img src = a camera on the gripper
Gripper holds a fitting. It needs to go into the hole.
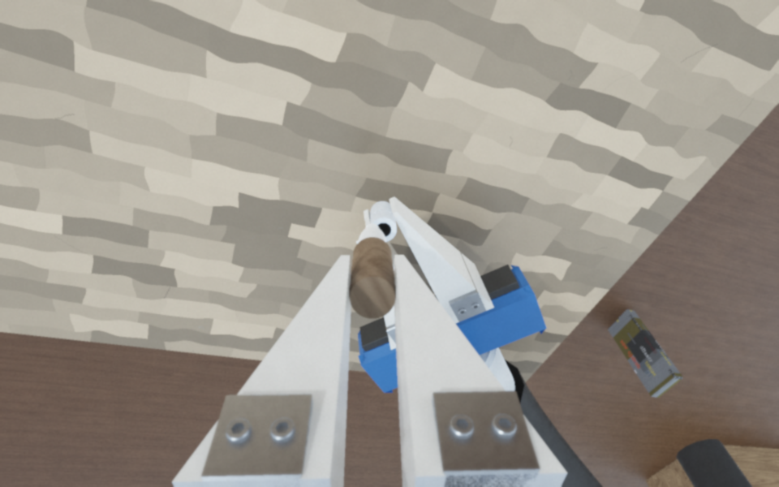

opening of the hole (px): (383, 229)
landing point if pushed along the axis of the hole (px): (372, 229)
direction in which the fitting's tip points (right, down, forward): [-0.04, -0.29, 0.96]
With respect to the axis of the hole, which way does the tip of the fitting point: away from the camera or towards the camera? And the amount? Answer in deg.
8° away
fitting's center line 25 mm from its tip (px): (372, 245)
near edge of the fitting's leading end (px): (372, 224)
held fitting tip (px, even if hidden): (372, 230)
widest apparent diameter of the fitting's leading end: 12 px
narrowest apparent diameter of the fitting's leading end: 11 px
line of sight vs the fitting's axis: 15°
